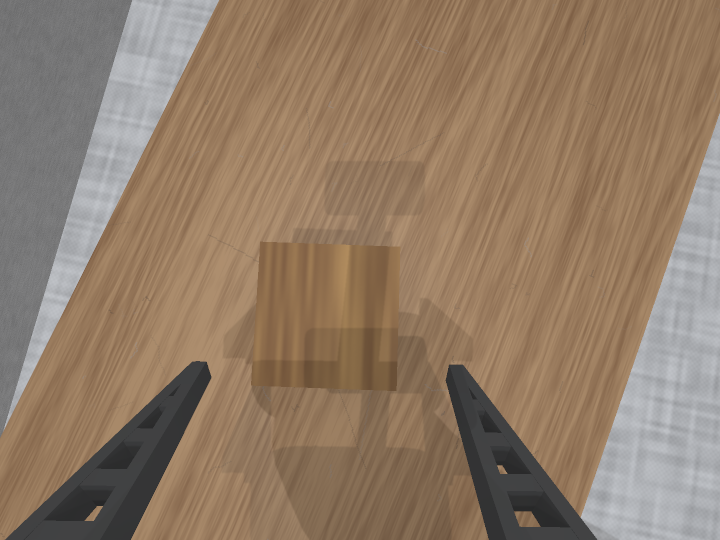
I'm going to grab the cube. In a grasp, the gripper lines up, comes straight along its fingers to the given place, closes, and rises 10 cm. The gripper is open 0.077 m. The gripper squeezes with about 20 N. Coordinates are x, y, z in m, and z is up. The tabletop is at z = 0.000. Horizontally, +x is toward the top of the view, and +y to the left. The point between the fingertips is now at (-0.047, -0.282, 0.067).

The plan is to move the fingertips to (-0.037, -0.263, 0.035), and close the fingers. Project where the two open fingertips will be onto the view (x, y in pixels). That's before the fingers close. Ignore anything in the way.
(202, 328) and (382, 330)

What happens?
A finger hits the cube on the way in.
